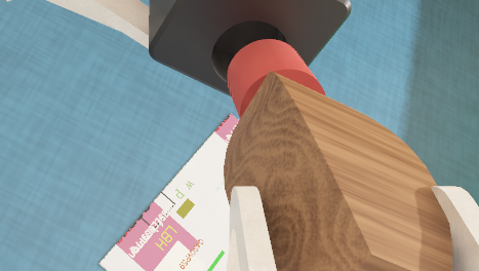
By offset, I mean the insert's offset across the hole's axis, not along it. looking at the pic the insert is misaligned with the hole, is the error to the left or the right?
to the right
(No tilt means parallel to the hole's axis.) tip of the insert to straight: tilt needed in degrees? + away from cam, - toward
-8°
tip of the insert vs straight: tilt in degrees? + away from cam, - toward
+8°
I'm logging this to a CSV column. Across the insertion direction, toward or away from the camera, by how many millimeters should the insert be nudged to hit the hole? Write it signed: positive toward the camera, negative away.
3
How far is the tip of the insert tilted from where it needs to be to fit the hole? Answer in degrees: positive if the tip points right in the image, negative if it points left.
-5°
